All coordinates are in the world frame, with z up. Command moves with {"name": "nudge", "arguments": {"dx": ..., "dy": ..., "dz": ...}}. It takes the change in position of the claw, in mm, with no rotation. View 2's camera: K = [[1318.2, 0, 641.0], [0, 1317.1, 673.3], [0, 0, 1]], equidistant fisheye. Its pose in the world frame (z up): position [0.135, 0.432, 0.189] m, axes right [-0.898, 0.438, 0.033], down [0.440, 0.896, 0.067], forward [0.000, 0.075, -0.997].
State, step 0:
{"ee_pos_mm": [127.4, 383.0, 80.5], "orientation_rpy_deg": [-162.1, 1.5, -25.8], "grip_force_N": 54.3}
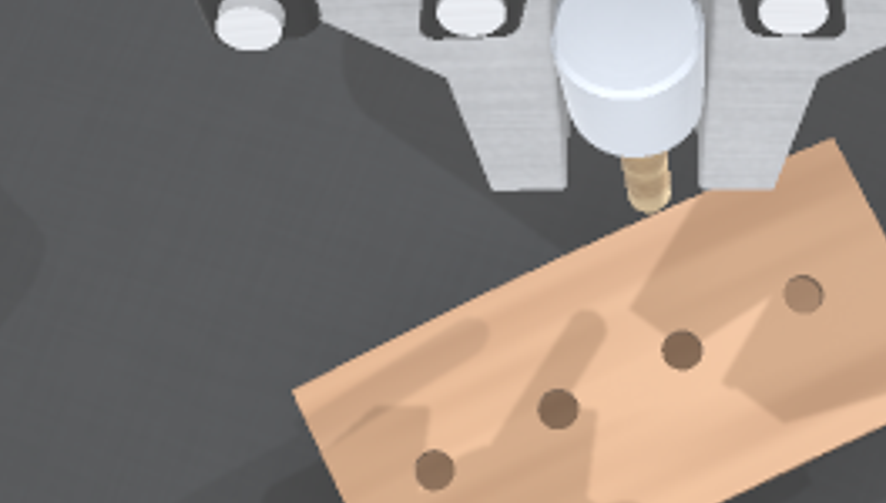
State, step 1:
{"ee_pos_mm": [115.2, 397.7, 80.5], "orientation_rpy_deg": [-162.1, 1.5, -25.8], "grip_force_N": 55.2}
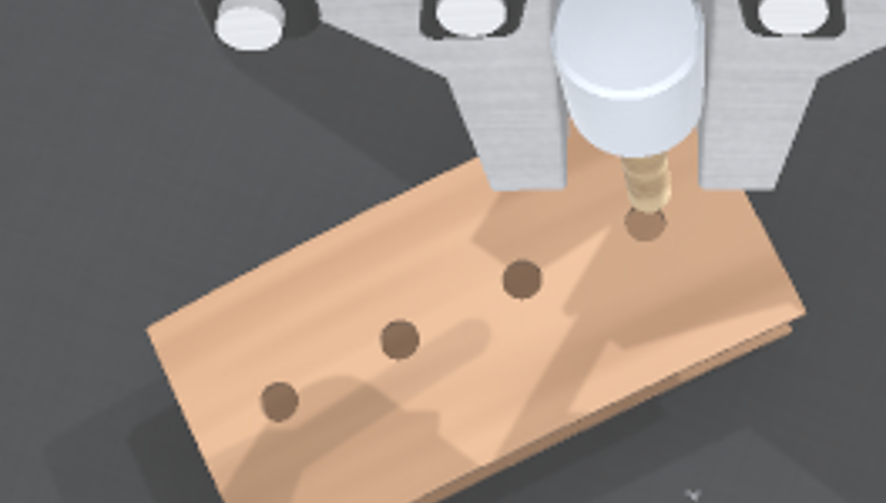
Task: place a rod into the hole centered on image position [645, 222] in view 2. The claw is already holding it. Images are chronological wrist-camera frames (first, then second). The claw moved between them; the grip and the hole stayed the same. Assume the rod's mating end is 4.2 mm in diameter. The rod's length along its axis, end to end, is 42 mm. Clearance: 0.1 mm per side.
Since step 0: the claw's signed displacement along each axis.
[-12.2, 14.7, 0.0]
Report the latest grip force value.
55.2 N
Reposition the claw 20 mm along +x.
{"name": "nudge", "arguments": {"dx": 20.0, "dy": 0.0, "dz": 0.0}}
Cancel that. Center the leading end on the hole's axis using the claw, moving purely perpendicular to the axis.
{"name": "nudge", "arguments": {"dx": -0.3, "dy": -0.5, "dz": 0.0}}
